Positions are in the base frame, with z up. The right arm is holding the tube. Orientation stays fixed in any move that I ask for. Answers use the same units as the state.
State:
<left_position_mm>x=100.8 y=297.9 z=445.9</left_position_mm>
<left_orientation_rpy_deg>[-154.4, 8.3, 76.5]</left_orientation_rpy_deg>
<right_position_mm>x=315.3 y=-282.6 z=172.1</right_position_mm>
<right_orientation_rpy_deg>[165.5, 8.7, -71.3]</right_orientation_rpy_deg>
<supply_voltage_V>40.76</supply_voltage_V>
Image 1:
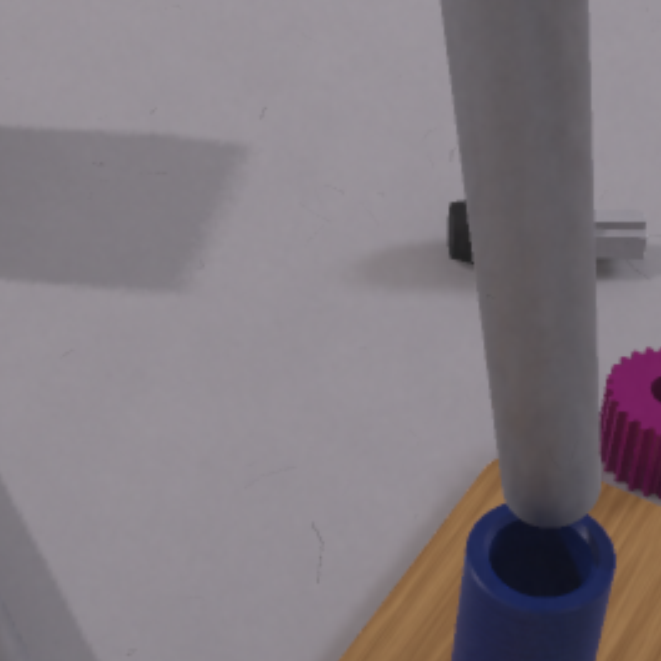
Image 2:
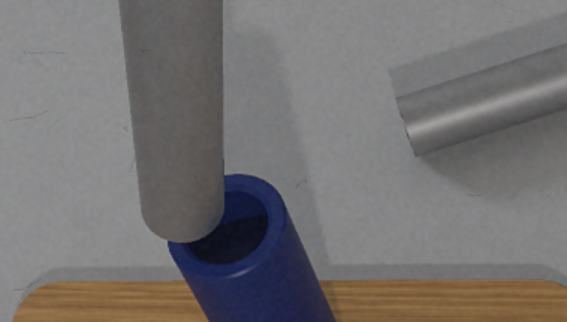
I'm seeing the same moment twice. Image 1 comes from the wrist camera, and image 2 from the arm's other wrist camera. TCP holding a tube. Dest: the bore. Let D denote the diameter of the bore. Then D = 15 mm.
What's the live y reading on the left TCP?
297.9 mm
